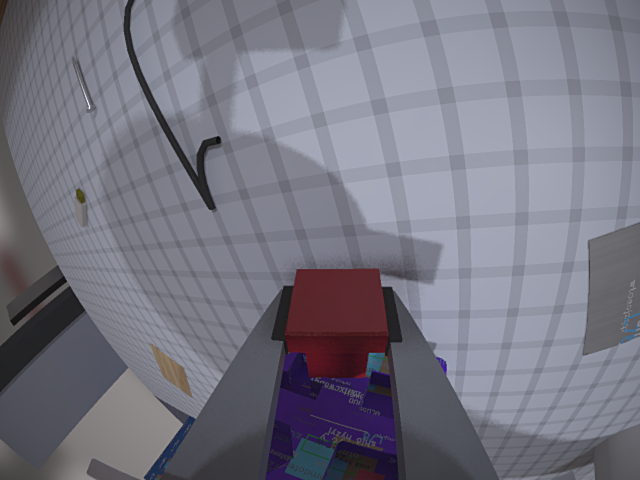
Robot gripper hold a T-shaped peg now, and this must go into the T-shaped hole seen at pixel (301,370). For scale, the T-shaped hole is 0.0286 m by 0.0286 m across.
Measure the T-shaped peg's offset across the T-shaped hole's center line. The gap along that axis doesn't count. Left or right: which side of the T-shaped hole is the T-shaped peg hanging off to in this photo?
right
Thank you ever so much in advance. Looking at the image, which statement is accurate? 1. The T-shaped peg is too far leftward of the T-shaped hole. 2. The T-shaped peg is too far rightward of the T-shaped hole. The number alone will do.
2
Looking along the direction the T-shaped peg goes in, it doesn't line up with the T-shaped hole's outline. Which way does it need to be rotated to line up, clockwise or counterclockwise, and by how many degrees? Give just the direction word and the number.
clockwise 18
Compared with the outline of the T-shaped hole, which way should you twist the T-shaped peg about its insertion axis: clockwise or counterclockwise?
Twist it clockwise.
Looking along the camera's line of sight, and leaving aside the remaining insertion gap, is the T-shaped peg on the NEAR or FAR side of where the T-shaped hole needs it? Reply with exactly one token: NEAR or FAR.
NEAR
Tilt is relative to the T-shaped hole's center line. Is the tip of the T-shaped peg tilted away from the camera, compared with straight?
Yes
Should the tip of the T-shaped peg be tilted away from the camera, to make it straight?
No
